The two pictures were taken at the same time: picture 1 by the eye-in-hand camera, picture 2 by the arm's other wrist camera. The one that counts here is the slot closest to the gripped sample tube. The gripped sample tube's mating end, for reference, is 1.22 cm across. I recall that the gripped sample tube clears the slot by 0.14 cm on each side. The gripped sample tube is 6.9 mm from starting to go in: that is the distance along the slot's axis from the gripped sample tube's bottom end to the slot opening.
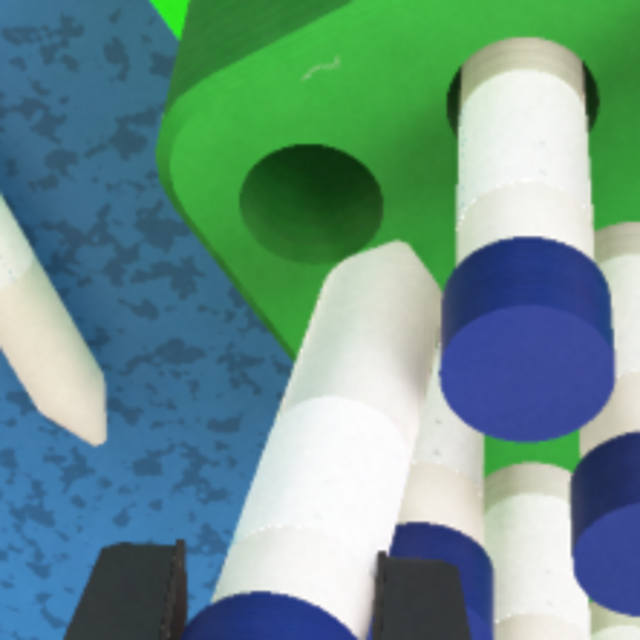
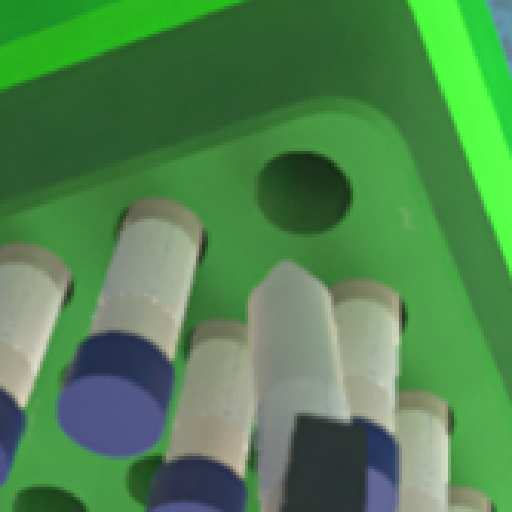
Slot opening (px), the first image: [311, 205]
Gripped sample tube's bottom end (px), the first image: [398, 254]
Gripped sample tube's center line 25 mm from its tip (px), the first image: [359, 383]
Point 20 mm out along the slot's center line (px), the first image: [297, 325]
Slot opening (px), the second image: [303, 194]
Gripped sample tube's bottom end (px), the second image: [285, 269]
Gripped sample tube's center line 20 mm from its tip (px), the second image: [293, 342]
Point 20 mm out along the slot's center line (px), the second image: [291, 271]
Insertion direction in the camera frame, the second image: [0.06, -0.68, 0.73]
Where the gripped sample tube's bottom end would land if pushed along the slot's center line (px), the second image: [290, 243]
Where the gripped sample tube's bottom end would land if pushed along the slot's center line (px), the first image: [400, 214]
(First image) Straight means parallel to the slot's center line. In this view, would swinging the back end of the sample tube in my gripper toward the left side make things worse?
Yes
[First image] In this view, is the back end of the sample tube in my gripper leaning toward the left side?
Yes
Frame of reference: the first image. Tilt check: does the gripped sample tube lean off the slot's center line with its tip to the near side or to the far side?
Far side
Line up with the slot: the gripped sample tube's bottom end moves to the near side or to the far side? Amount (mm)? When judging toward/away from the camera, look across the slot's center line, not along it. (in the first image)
0 mm
